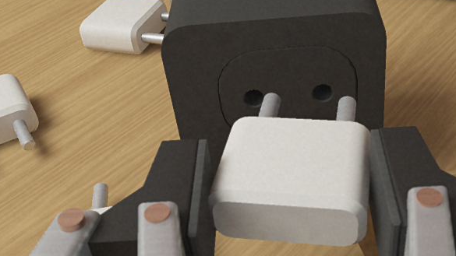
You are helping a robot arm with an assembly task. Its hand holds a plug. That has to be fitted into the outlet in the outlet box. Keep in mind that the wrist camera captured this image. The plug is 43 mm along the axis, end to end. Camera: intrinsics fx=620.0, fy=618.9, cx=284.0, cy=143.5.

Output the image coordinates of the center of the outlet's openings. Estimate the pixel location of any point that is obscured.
[288, 95]
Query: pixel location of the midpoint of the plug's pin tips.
[309, 100]
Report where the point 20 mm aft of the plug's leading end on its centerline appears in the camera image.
[299, 150]
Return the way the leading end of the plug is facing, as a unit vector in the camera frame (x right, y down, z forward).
[0.15, -0.63, 0.77]
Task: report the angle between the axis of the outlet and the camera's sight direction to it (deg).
34.8
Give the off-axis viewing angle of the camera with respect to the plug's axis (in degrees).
35.6
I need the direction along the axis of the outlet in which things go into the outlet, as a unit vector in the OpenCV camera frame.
[-0.03, -0.63, 0.77]
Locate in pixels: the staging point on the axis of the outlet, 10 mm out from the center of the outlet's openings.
[289, 117]
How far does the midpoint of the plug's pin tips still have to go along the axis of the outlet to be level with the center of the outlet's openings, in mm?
13 mm
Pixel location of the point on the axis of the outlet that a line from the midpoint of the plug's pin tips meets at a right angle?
[290, 124]
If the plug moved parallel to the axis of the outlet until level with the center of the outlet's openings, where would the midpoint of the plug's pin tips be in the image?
[306, 72]
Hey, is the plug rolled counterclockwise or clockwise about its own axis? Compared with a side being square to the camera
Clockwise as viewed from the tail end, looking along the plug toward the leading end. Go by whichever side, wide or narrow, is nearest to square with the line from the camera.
Counterclockwise
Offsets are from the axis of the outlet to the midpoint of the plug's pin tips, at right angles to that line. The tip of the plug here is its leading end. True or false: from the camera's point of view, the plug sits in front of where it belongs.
True
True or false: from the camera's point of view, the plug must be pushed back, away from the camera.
True
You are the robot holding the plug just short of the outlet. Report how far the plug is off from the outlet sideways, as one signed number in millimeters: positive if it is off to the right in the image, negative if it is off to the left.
+6 mm
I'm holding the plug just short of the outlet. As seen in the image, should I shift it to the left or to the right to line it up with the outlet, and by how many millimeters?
To the left, 6 mm
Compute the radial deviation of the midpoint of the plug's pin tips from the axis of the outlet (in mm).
9
